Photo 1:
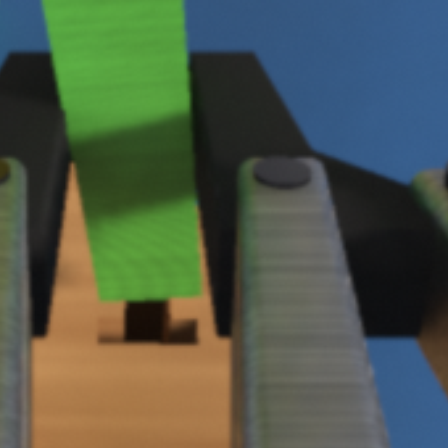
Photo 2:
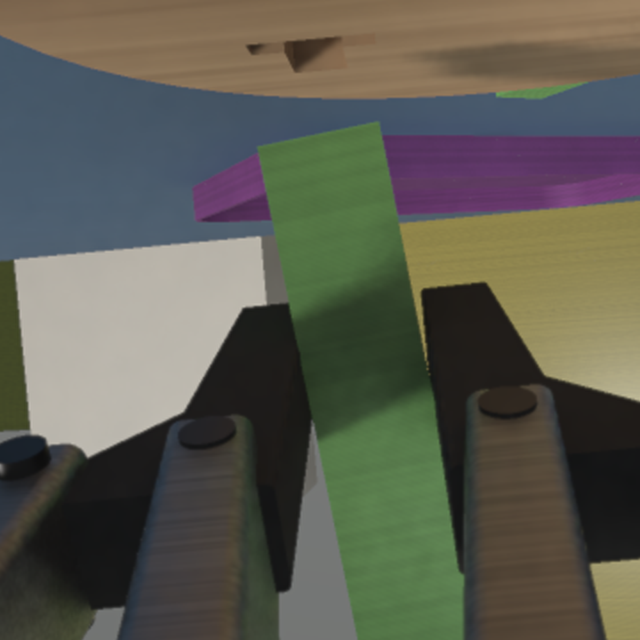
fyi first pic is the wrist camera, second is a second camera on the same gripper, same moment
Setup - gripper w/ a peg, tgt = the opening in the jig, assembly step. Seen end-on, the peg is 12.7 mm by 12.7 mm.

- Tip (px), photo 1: [150, 258]
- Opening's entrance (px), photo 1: [147, 301]
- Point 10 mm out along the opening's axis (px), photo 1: [150, 255]
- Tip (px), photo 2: [323, 143]
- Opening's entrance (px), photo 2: [315, 55]
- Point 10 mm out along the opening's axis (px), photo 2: [323, 148]
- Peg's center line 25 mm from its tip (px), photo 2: [368, 367]
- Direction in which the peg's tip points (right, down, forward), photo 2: [-0.20, -0.98, -0.04]
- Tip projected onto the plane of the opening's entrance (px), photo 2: [315, 55]
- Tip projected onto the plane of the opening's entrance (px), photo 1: [147, 301]
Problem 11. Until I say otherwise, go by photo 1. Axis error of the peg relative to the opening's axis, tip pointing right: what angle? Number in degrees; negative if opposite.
+7
